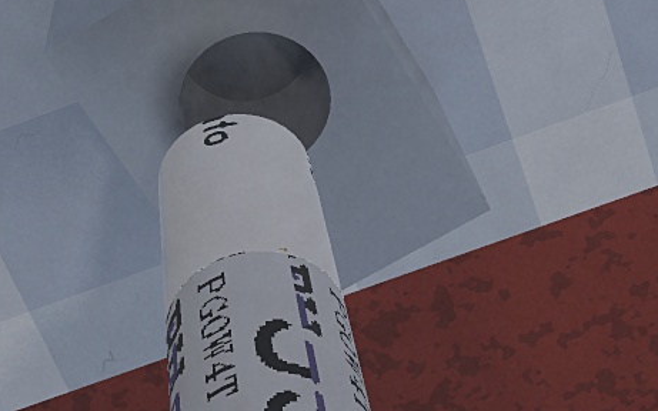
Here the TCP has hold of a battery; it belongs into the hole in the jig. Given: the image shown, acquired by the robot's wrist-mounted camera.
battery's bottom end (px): (235, 178)
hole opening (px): (255, 102)
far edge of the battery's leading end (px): (244, 240)
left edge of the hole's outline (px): (179, 113)
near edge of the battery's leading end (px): (225, 113)
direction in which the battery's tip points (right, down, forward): [-0.08, -0.43, 0.90]
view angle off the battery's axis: 34 degrees
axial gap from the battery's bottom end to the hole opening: 10.3 mm
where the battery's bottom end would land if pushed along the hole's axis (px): (230, 140)

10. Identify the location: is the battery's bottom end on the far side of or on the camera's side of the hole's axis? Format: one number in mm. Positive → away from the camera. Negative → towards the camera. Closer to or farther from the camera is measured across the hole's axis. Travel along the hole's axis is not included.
4.7

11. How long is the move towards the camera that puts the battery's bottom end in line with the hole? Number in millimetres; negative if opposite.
4.7

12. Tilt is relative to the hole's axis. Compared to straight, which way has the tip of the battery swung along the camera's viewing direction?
Toward the camera

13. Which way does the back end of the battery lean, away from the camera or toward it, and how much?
Away from the camera, 6 degrees.

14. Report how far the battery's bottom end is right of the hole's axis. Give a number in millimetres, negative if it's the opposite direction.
-3.7

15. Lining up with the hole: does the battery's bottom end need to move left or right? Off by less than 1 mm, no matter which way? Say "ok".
right

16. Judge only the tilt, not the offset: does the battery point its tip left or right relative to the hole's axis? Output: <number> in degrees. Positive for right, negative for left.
-1

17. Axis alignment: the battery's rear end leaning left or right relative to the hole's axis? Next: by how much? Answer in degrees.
right, 1 degree
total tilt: 6 degrees
